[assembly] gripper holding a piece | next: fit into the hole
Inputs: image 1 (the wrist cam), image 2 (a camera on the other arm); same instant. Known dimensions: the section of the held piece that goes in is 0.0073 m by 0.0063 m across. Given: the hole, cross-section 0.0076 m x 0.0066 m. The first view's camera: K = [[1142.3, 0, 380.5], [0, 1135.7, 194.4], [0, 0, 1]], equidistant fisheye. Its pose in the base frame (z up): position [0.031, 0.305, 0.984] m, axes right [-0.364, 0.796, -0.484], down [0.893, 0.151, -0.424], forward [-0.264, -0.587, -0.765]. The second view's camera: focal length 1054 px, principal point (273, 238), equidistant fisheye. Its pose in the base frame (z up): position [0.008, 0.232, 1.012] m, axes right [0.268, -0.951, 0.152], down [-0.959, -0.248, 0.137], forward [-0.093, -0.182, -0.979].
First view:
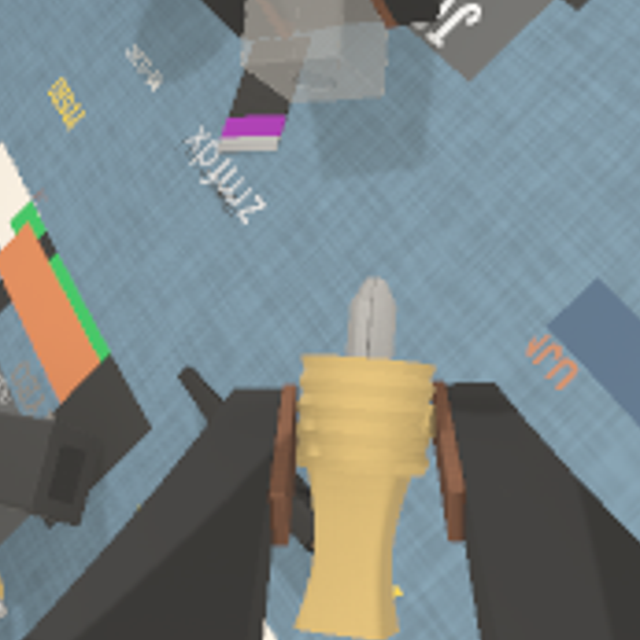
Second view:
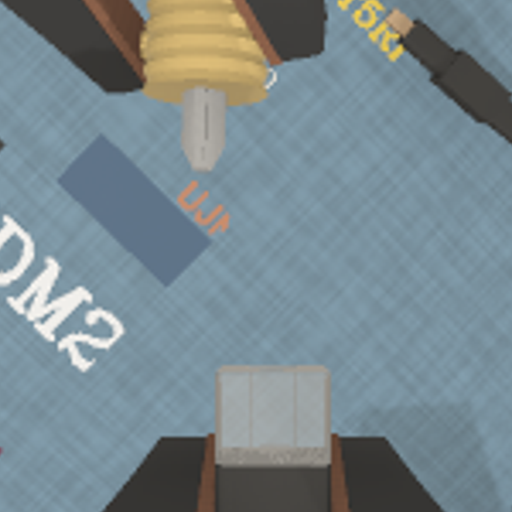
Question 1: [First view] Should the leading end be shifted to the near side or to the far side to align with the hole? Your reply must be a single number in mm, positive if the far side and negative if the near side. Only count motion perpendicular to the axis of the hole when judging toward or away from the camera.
1.2
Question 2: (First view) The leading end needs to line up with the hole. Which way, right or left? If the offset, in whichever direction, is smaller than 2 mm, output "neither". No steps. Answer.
left
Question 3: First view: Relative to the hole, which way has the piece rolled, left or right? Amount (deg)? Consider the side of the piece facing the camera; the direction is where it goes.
Unclear from this view: somewhere between 19 degrees left and 13 degrees right. I'd look again from closer, or from another side.
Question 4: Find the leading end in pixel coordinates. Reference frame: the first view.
(375, 279)
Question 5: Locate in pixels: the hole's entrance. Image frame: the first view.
(313, 81)
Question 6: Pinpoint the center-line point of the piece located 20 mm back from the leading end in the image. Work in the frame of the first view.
(363, 427)
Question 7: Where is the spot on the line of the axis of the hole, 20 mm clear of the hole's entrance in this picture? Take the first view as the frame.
(301, 218)
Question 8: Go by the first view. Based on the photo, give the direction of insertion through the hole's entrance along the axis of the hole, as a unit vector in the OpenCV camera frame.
[0.06, -0.97, 0.24]
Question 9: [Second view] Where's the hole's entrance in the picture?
(273, 368)
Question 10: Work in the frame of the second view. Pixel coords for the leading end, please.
(202, 170)
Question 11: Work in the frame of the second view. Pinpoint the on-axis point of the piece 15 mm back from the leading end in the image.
(205, 68)
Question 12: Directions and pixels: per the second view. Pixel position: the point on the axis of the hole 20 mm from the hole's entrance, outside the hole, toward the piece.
(273, 223)
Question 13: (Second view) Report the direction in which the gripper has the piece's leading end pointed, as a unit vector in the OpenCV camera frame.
[-0.03, 1.00, -0.08]
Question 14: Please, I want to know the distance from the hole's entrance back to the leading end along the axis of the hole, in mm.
27.8
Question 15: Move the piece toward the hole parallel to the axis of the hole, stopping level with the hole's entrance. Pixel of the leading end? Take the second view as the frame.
(201, 366)
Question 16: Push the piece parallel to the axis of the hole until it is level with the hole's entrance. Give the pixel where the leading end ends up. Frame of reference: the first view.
(388, 84)
